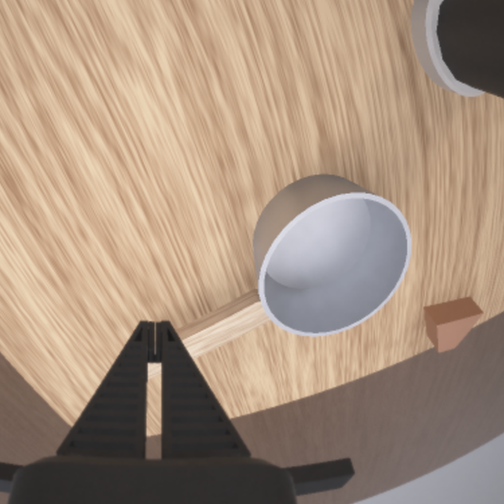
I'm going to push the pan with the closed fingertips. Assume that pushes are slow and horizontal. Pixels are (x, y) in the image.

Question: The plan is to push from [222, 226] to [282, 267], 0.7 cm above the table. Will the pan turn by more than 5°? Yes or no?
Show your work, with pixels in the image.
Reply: In the image, it goes mostly right.
The center of mass is at [312, 256]. Projected to the push's height, it's at [307, 247].
The push's line passes below the center of mass.
Pushing right, below the center of mass, turns it counterclockwise.
Answer: Yes
